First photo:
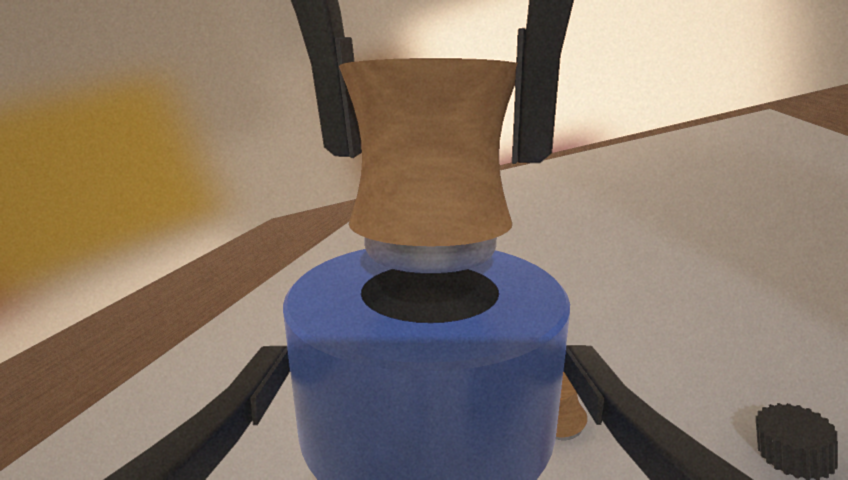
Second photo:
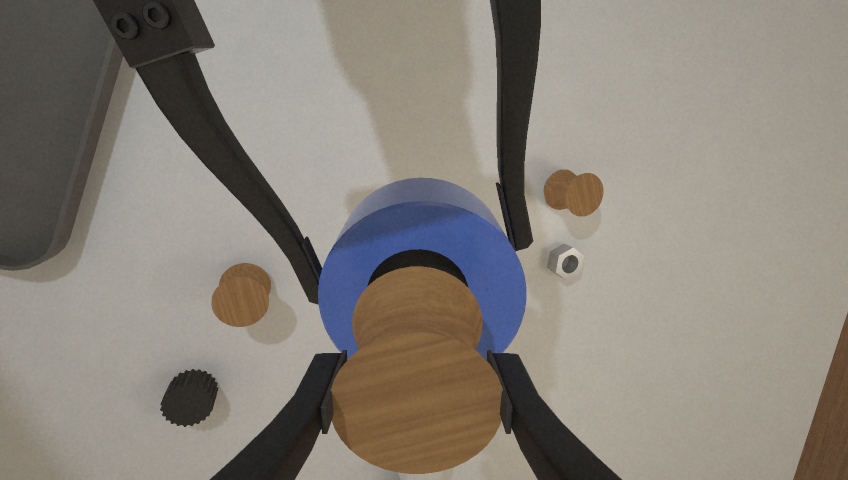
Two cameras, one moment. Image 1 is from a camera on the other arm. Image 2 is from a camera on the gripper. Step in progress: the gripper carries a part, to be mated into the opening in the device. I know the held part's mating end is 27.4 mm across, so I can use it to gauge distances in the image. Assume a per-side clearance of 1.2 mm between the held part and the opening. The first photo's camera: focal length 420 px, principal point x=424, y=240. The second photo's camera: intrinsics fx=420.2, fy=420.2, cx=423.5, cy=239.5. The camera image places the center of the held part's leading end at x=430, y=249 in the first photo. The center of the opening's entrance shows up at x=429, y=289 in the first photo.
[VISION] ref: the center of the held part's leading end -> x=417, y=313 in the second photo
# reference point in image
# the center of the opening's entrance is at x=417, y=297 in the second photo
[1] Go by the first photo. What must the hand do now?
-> It's lined up and straight, so guide it straight in.
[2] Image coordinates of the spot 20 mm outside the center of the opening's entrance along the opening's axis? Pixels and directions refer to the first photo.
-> x=429, y=199
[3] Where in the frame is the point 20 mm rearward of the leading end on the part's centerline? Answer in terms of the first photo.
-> x=430, y=153
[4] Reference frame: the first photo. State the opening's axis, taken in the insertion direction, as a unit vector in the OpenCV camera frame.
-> [0.00, 0.95, 0.31]
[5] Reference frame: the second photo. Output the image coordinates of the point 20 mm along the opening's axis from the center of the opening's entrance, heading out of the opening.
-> x=417, y=334
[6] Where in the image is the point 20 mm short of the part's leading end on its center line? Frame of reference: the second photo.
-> x=417, y=358
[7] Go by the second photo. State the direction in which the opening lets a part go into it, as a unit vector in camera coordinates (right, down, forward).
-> [-0.01, -0.34, 0.94]
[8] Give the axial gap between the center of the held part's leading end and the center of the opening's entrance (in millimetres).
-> 9.1
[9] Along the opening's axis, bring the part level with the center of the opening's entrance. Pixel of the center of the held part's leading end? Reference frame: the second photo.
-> x=417, y=297
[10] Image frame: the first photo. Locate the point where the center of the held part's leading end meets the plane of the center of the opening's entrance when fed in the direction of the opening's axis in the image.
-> x=430, y=288
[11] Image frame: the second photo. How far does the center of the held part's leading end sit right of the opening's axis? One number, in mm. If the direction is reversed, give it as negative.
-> -0.1
